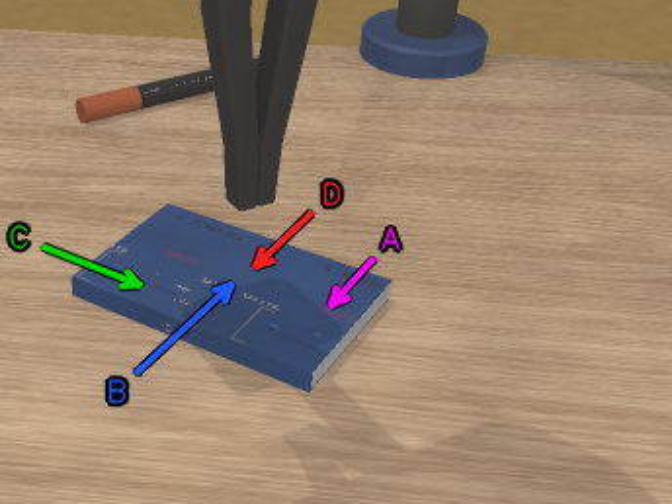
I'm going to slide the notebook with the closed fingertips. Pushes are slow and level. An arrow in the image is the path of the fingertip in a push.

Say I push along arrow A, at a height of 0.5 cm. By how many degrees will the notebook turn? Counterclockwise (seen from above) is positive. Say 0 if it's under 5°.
-19
